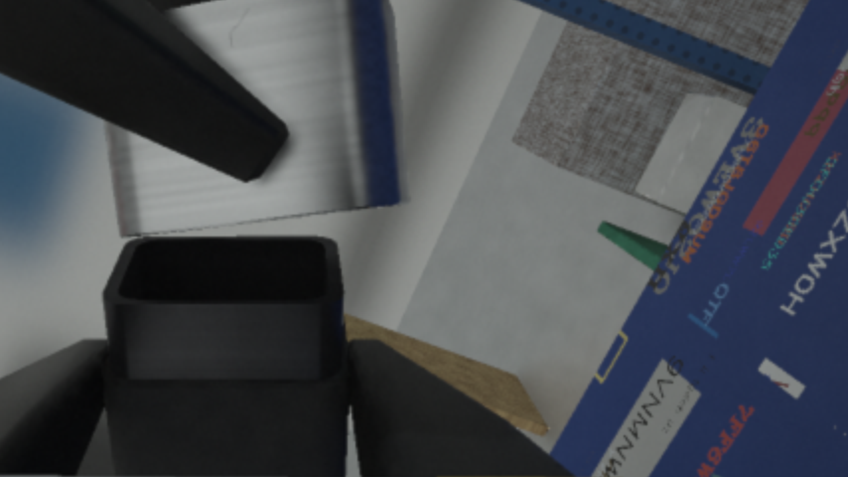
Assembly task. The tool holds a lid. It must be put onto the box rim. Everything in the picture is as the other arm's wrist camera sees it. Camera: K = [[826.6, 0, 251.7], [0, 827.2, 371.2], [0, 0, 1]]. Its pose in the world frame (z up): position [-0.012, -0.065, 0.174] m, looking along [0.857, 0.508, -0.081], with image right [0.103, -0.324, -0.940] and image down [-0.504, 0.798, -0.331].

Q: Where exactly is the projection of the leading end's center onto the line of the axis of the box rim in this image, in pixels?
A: (224, 217)
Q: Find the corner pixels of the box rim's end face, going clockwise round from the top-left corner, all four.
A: (128, 236), (336, 235), (346, 304), (96, 304)
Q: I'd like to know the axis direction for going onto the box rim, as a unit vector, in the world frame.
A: [0.00, 0.94, -0.34]
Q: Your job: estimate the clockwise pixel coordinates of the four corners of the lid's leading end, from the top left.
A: (105, 239), (397, 204), (412, 203), (179, 231)
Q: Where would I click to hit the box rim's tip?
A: (226, 267)
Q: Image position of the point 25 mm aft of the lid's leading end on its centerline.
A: (250, 41)
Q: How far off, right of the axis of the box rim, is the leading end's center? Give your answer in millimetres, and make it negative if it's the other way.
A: 6.8
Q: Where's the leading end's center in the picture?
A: (270, 220)
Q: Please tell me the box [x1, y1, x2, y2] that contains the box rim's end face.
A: [96, 235, 346, 304]
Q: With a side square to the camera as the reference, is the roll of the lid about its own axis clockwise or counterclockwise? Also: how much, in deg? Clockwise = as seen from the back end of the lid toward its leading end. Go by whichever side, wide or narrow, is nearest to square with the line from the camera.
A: Clockwise, 13°
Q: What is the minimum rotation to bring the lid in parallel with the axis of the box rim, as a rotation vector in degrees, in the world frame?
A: [8, -7, -18]
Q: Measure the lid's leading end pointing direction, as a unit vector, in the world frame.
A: [-0.33, 0.83, -0.45]
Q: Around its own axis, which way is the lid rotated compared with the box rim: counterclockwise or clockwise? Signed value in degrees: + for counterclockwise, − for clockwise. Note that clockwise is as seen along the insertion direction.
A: -11
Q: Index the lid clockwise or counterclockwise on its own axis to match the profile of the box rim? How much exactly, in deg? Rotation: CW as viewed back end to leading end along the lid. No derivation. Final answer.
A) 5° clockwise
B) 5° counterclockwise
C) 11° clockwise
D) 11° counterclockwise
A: D
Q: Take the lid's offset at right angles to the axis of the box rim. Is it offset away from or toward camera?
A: Toward
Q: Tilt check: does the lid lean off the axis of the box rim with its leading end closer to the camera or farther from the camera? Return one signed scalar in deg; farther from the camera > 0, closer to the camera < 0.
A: -20
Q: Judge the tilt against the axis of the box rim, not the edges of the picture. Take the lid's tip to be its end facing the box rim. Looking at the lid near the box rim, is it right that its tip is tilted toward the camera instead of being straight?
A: Yes
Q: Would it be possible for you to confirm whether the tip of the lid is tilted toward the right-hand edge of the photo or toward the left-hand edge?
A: It is tilted toward the right-hand edge.
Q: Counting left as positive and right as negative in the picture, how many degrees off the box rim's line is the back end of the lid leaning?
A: 5°
